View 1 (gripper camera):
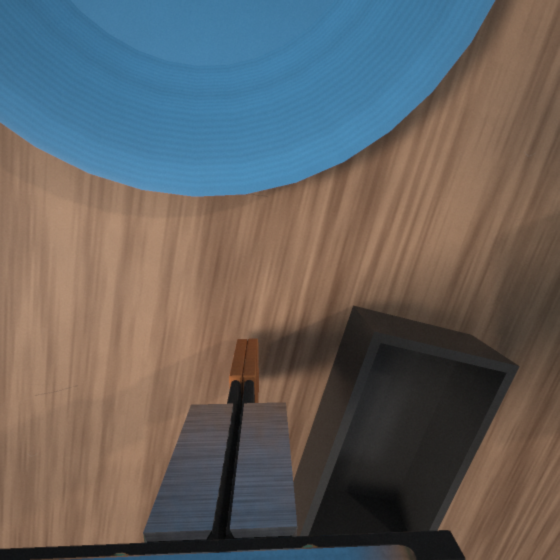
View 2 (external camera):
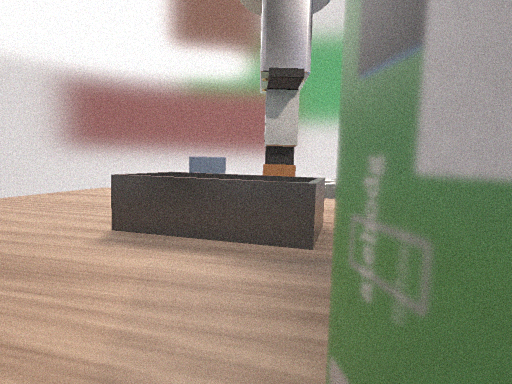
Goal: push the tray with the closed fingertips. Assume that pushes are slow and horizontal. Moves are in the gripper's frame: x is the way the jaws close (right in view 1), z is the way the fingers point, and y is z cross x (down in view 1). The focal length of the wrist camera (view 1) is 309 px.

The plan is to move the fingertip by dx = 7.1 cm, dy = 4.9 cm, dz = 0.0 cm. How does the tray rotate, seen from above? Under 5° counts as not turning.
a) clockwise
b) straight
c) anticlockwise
c
